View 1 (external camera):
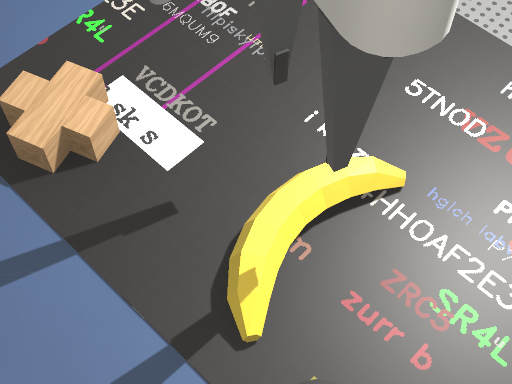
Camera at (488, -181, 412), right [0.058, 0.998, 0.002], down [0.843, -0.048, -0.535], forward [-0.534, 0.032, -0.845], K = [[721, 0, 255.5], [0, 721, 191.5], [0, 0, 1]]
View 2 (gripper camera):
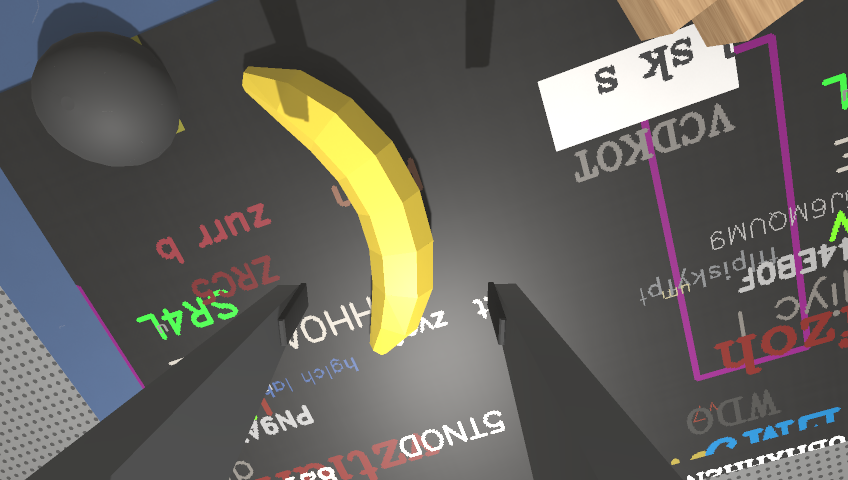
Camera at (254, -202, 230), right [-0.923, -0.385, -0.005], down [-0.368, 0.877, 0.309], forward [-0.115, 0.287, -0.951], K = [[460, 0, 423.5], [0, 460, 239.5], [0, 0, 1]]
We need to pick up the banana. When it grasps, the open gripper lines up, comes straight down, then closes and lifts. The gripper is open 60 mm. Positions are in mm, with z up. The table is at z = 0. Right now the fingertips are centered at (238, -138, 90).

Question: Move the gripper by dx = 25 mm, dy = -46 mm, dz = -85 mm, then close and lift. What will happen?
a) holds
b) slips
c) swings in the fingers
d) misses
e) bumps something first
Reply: e

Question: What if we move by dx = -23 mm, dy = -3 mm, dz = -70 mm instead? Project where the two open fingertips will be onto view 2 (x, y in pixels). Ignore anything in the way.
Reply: (389, 243) and (514, 243)

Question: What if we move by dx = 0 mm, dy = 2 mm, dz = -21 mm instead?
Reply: (319, 275) and (478, 274)

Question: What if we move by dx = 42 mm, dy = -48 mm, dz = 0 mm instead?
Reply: (222, 105) and (426, 103)
